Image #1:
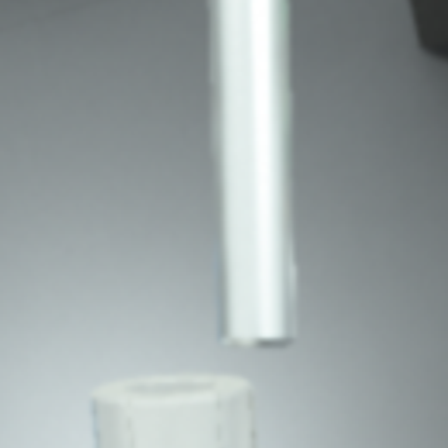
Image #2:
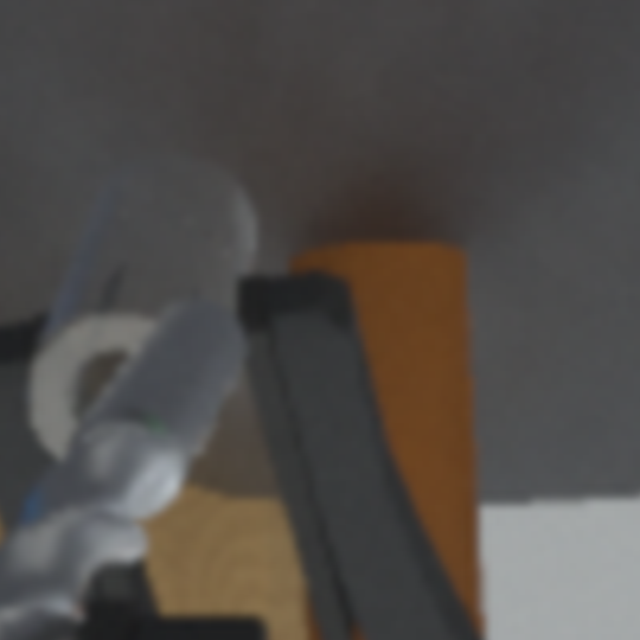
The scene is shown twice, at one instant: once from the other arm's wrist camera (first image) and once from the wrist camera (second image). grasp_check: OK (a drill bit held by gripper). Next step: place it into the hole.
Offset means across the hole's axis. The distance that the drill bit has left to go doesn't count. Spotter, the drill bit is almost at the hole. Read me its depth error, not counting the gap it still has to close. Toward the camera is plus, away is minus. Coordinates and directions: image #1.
-3.1 mm

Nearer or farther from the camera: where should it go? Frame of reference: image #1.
nearer

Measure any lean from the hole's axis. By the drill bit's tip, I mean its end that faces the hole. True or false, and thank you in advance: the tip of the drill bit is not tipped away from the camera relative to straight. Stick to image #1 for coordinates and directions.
True

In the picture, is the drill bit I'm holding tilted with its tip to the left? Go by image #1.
Yes

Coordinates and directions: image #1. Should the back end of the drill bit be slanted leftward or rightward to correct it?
It should be slanted leftward.

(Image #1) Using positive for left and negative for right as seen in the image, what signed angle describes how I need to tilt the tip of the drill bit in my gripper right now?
-2°

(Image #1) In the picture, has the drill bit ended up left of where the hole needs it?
No

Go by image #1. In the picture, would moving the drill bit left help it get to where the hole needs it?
Yes
